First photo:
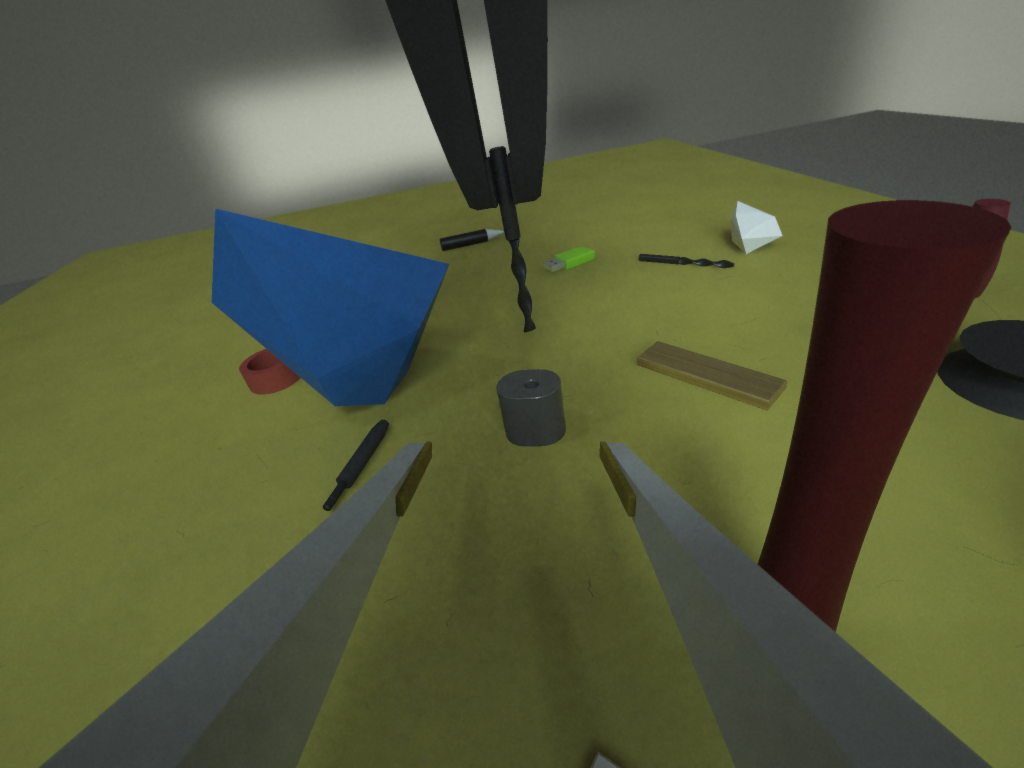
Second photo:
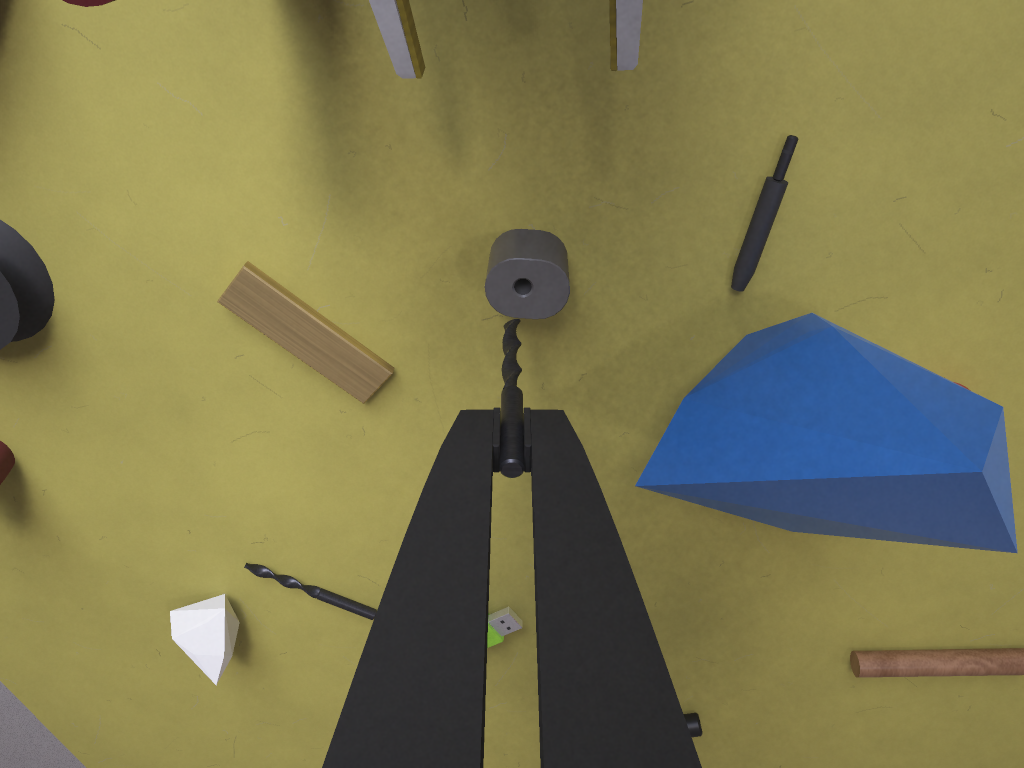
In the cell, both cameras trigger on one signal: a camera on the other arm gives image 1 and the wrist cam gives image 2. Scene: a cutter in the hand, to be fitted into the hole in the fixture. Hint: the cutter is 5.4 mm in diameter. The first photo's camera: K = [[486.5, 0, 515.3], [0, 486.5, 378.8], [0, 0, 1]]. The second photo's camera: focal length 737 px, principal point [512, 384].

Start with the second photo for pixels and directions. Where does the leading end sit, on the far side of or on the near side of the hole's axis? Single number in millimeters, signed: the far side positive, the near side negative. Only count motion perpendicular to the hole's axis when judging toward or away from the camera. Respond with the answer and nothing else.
-0.3

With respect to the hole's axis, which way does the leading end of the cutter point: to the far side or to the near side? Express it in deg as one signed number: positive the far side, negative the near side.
-1.3

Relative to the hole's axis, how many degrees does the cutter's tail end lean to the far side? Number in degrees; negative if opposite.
1.3

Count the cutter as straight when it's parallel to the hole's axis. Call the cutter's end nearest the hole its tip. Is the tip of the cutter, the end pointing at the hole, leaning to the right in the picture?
No
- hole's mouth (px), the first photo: [531, 383]
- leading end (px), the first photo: [529, 329]
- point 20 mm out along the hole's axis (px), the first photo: [525, 342]
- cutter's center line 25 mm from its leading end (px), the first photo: [518, 268]
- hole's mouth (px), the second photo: [522, 287]
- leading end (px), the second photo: [511, 323]
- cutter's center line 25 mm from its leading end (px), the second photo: [511, 370]
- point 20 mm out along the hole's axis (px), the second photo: [521, 316]
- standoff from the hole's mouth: 25.8 mm
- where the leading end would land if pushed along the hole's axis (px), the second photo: [514, 286]
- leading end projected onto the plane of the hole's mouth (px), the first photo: [537, 383]
